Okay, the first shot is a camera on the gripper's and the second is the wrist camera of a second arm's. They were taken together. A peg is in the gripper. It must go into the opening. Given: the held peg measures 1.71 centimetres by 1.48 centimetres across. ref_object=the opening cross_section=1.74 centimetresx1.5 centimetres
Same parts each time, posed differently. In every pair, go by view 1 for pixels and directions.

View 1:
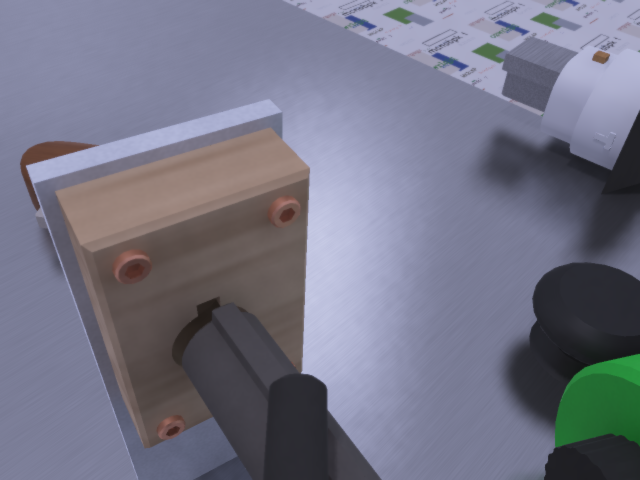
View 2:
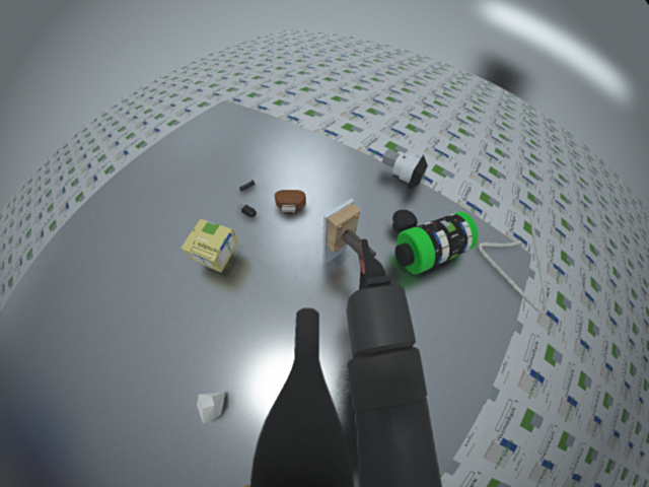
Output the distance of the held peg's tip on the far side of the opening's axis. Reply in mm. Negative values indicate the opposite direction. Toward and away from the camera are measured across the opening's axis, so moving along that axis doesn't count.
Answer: -2
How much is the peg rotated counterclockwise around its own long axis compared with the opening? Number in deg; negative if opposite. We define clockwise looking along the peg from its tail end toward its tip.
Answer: -4
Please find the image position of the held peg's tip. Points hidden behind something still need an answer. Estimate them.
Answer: [219, 341]
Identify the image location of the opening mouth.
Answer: [212, 338]
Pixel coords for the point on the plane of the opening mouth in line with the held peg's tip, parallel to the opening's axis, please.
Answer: [212, 329]
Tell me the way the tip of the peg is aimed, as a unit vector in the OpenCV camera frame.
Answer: [-0.57, -0.60, 0.56]

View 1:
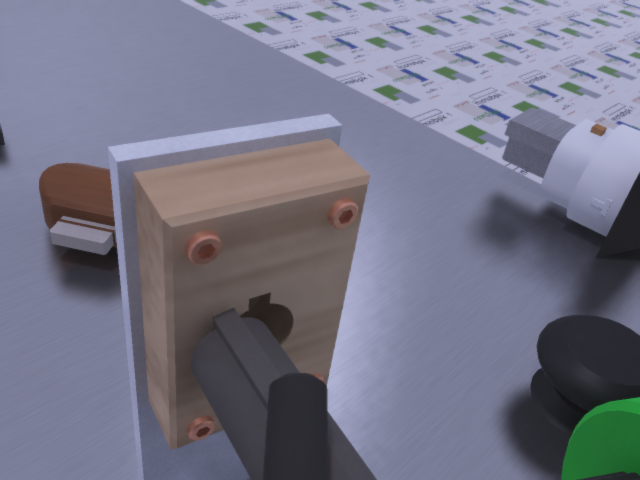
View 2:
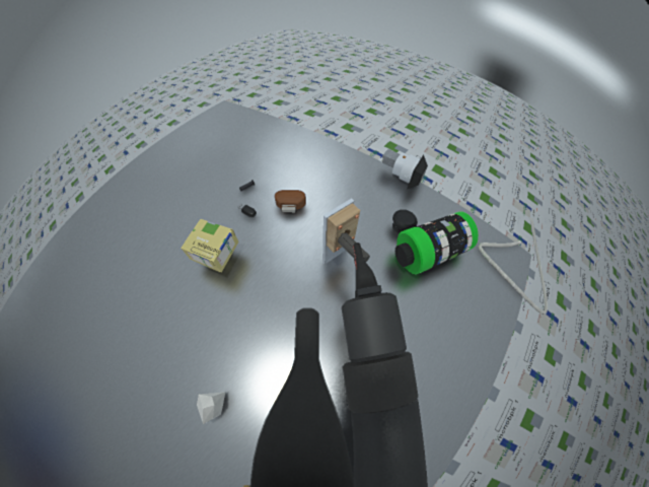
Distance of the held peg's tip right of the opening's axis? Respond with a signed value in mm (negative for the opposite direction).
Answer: -5
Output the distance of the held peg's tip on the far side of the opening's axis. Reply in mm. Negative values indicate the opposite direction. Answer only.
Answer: -2
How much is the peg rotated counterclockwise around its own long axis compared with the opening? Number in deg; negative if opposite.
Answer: +10
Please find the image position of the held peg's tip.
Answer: [229, 348]
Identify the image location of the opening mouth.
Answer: [256, 336]
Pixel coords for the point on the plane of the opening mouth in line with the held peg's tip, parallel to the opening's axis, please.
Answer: [228, 346]
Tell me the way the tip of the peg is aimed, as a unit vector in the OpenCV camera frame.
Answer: [-0.51, -0.54, 0.67]

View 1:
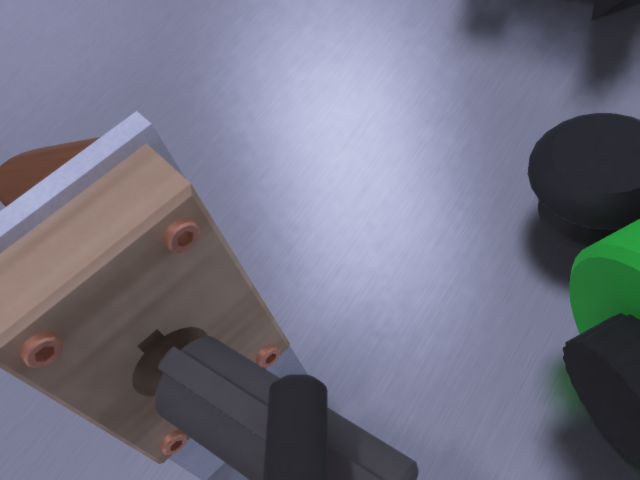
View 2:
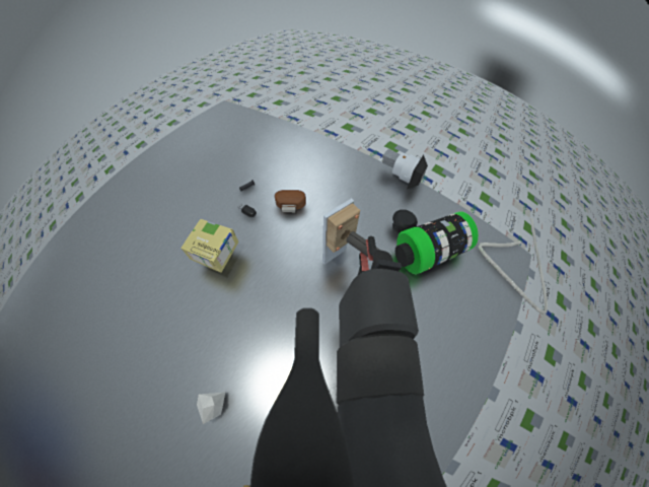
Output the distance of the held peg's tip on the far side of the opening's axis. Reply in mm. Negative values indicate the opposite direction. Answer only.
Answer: -3
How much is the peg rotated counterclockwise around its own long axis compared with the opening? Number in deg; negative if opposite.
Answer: +2
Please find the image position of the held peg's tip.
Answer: [185, 374]
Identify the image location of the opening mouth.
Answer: [172, 362]
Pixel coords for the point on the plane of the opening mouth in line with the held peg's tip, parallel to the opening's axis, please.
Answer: [167, 351]
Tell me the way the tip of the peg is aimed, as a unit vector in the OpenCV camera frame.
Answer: [-0.82, -0.40, 0.40]
